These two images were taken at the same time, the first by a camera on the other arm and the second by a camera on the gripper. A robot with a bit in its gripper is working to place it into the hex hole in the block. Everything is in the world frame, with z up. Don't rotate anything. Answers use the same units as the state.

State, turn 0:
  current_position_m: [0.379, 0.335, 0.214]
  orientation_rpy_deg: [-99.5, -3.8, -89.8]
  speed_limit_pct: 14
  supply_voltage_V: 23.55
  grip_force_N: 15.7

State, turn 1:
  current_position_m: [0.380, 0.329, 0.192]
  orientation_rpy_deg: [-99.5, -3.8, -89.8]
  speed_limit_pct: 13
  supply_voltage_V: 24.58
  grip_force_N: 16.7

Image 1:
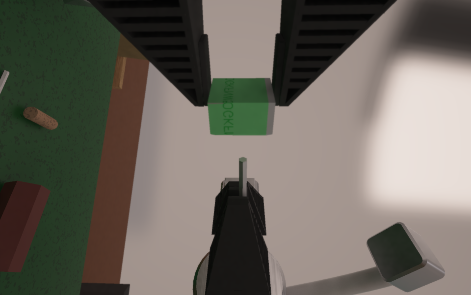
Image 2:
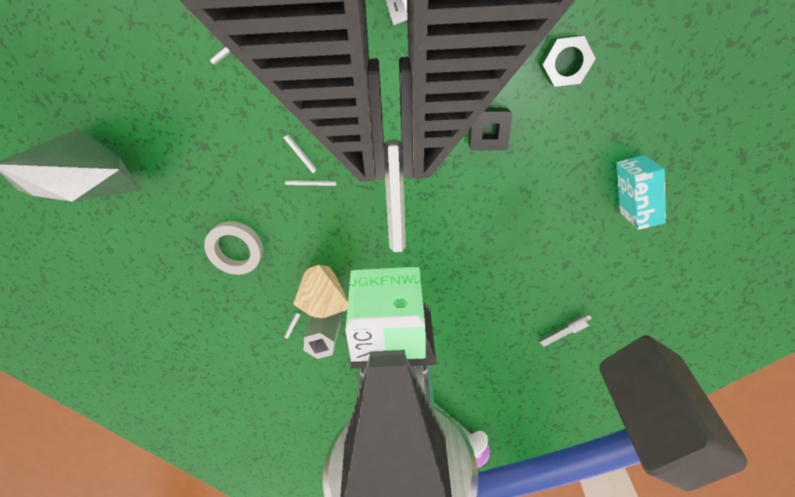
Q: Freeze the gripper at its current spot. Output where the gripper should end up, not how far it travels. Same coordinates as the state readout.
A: [0.380, 0.329, 0.192]
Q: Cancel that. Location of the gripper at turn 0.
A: [0.379, 0.335, 0.214]
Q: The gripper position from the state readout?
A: [0.380, 0.329, 0.192]
